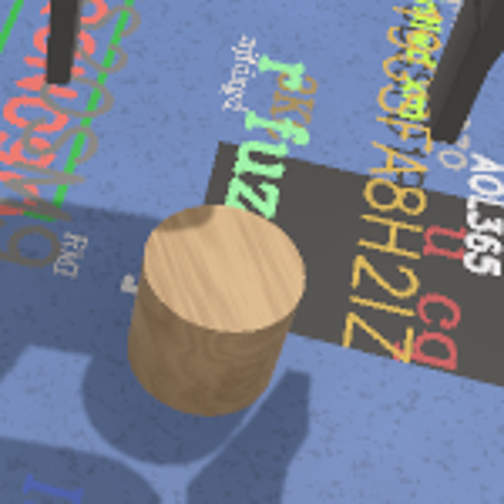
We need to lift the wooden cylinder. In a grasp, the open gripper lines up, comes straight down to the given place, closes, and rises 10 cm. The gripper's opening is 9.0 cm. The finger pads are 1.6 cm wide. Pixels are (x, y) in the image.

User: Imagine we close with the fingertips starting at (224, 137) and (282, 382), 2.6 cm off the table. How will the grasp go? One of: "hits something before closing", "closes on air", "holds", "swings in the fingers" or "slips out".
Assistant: holds
